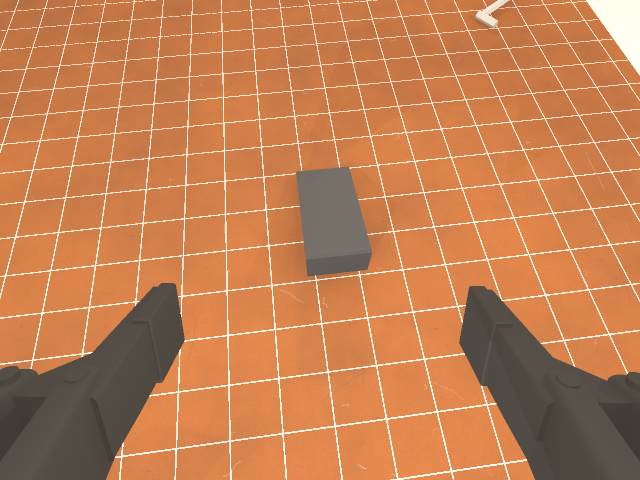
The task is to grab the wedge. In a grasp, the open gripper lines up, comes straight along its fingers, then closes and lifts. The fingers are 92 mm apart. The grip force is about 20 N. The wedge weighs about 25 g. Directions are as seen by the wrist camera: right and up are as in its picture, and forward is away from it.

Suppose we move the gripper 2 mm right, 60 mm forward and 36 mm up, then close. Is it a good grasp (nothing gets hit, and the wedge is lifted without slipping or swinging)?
No
